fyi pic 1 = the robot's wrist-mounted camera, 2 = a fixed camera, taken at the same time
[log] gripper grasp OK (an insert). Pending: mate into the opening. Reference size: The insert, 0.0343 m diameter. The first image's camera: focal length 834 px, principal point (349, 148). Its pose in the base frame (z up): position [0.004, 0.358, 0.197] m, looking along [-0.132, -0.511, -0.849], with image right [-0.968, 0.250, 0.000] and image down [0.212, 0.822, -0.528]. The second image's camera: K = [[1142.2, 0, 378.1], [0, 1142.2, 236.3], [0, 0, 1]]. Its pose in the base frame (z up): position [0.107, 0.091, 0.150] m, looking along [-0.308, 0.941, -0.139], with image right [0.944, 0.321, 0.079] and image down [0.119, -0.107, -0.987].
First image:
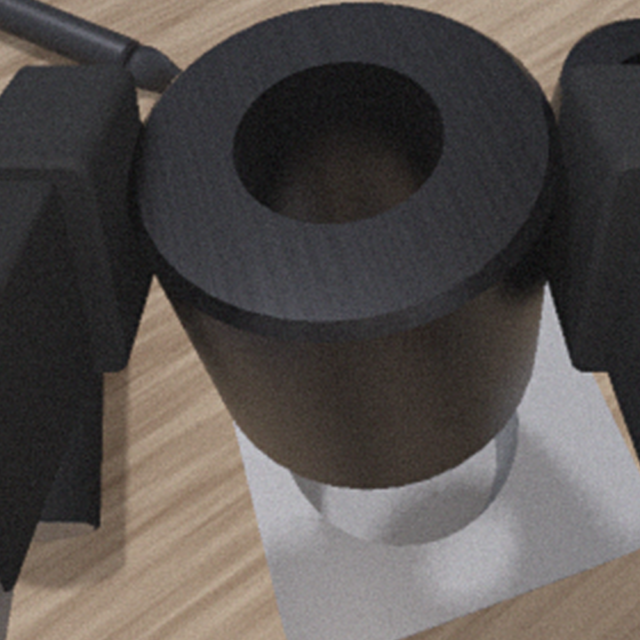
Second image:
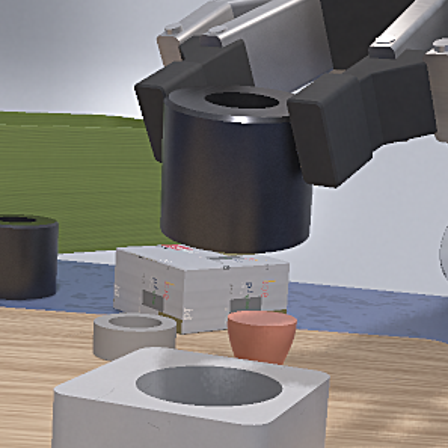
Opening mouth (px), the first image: (398, 414)
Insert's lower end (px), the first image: (371, 323)
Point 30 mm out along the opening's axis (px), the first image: (411, 346)
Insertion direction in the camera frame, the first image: [0.00, 0.53, 0.85]
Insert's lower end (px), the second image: (235, 228)
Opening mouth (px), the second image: (209, 384)
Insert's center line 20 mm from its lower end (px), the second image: (239, 144)
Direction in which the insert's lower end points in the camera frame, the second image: [-0.09, 0.94, 0.32]
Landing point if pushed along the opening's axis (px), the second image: (225, 388)
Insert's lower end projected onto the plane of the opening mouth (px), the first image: (365, 415)
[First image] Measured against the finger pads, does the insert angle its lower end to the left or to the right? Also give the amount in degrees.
6° right
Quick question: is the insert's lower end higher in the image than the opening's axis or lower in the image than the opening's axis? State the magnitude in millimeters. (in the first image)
0.2 mm lower
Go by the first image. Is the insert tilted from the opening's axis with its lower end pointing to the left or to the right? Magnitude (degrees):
6° right
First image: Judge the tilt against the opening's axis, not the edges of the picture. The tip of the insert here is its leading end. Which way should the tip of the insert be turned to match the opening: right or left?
Left
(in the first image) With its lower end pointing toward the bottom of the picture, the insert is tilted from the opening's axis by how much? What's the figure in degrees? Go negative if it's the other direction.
8
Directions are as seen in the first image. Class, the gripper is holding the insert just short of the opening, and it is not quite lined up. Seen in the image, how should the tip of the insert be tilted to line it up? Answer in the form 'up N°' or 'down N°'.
up 8°
